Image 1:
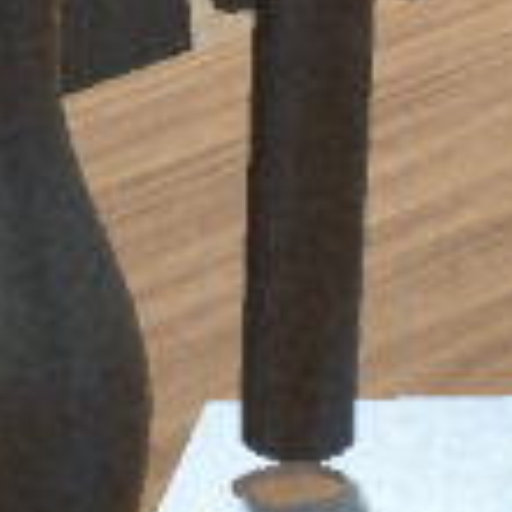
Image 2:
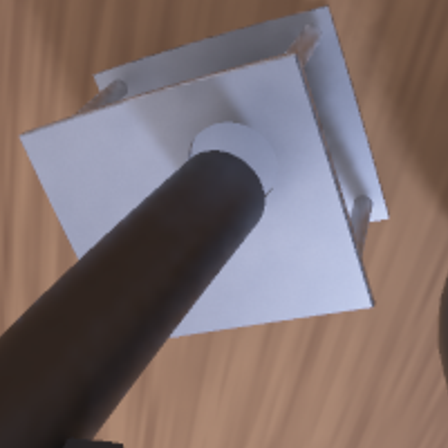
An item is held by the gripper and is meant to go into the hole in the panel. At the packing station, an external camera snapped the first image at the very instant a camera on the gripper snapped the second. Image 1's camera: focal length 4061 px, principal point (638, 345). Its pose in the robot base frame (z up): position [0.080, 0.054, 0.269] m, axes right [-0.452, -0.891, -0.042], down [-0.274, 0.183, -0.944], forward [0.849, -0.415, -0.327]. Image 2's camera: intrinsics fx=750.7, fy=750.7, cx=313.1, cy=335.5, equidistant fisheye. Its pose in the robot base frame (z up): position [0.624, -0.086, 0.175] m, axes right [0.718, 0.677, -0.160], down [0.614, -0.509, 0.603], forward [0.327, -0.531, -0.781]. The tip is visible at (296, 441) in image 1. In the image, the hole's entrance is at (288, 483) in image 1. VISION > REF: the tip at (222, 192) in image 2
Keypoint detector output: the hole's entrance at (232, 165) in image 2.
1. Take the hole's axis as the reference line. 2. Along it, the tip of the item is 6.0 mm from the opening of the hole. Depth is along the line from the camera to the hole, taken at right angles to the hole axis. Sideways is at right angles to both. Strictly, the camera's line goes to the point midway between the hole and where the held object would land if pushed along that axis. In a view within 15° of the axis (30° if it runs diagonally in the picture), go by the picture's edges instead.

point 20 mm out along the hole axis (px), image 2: (203, 212)
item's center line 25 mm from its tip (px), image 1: (302, 295)
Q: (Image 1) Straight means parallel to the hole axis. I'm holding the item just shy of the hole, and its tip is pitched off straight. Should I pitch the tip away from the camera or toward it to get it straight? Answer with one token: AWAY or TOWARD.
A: TOWARD
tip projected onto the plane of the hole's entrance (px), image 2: (230, 178)
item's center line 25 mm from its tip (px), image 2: (165, 253)
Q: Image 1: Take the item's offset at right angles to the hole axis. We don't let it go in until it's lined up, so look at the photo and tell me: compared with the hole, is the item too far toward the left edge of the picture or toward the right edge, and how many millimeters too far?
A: Toward the right edge, 1.8 mm
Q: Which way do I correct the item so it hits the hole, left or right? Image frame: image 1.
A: left
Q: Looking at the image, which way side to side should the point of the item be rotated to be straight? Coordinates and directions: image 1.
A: Right
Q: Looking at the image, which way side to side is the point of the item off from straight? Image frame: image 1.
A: Left
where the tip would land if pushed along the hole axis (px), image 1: (299, 477)
